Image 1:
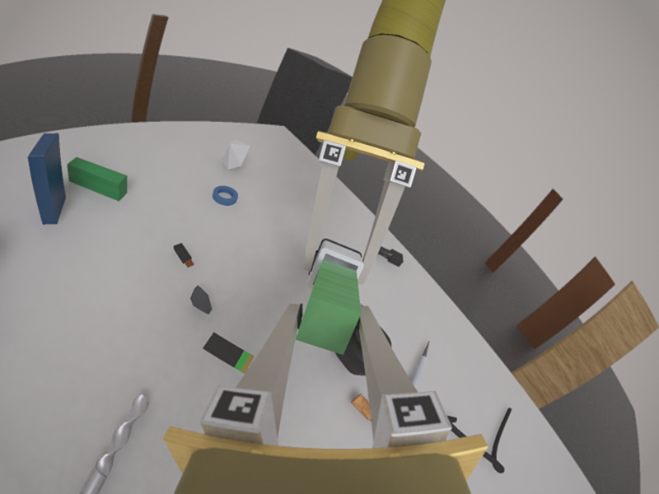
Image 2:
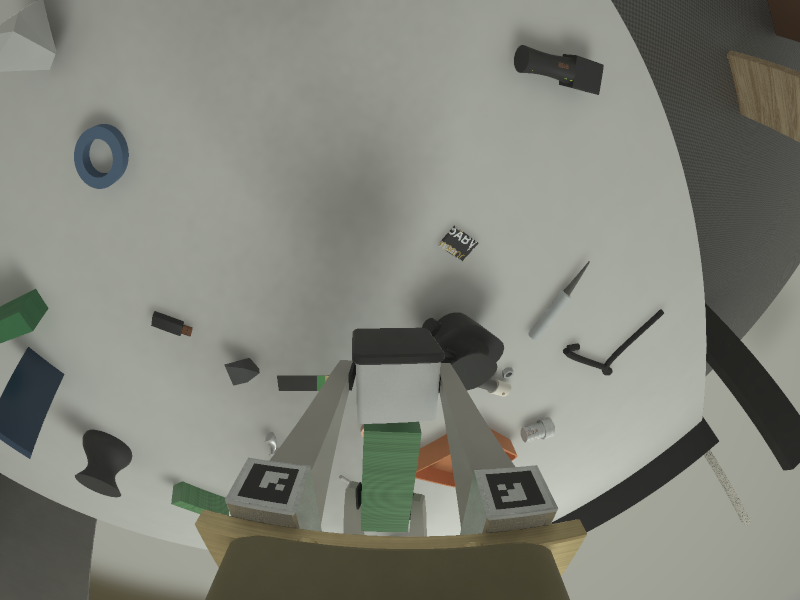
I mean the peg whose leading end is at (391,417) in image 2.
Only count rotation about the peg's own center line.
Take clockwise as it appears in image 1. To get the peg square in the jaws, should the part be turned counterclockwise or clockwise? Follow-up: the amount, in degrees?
17° counterclockwise
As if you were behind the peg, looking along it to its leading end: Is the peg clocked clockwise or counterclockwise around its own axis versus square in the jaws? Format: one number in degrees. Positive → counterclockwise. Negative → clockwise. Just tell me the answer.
-17
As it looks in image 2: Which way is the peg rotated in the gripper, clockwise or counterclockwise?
counterclockwise
